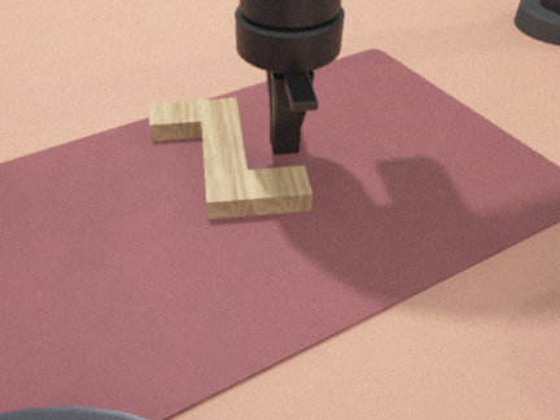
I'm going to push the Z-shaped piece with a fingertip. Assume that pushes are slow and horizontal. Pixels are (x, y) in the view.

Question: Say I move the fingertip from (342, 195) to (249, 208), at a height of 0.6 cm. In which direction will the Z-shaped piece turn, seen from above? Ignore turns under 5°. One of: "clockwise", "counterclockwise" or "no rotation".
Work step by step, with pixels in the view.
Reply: In the view, it goes mostly left.
The center of mass is at (223, 152).
The push's line passes below the center of mass.
Pushing left, below the center of mass, turns it clockwise.
Answer: clockwise
